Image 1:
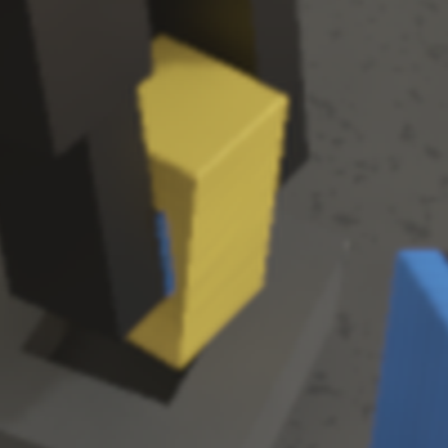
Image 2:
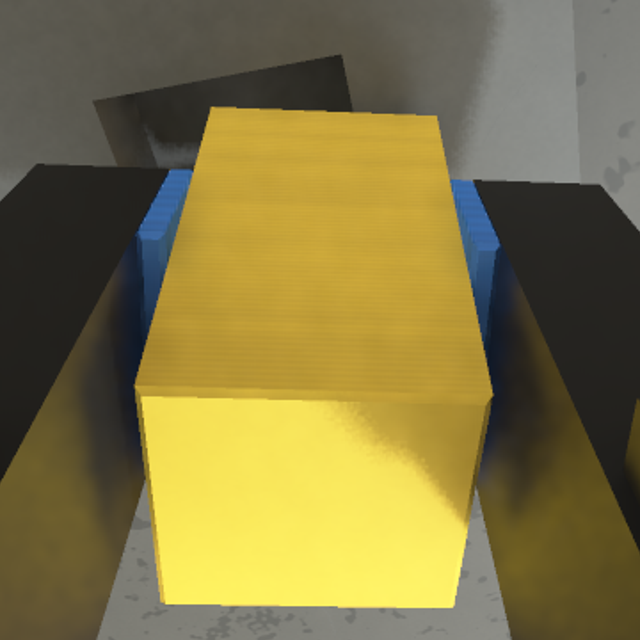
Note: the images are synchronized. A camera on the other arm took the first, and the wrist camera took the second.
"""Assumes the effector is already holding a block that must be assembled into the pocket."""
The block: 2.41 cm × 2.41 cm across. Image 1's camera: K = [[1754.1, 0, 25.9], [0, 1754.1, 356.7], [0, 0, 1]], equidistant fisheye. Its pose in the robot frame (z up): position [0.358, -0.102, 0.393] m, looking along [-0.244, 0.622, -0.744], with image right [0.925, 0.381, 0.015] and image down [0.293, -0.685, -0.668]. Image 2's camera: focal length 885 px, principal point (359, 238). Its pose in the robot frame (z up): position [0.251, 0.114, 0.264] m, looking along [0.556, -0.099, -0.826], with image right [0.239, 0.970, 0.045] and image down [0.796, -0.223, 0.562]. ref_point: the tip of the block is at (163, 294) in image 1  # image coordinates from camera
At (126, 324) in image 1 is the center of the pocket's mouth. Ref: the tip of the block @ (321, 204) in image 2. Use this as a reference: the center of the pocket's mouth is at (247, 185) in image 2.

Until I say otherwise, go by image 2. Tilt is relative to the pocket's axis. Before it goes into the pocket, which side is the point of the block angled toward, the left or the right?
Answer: It's angled toward the right.

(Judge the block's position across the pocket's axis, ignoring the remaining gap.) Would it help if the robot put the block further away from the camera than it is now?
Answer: No

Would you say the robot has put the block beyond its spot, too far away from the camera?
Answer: Yes

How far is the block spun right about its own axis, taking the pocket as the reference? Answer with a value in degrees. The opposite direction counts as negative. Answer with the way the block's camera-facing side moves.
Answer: +13.2

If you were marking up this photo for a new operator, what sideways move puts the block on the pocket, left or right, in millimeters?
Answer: Left, 8.6 mm

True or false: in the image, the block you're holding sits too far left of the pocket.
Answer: False
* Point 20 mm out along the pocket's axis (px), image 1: (133, 240)
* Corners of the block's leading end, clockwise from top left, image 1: (68, 301), (149, 227), (257, 287), (178, 366)
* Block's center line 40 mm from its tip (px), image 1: (177, 119)
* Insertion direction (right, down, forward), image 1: [-0.02, 0.67, 0.74]
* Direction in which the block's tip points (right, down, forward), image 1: [0.00, 0.65, 0.76]
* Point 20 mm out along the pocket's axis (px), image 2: (235, 292)
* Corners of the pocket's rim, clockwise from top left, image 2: (92, 100), (341, 54), (383, 259), (167, 296)
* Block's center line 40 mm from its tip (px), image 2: (312, 476)
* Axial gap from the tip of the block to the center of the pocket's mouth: 1.6 mm
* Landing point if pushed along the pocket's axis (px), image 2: (321, 197)
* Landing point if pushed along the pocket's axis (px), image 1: (163, 300)

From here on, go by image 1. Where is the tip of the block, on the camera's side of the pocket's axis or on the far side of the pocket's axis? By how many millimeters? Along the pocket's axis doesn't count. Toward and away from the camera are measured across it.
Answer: Far side, 6.4 mm

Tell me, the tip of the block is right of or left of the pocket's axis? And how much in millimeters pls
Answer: Right, 5.8 mm

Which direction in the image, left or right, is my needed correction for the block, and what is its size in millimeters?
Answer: Left, 5.8 mm
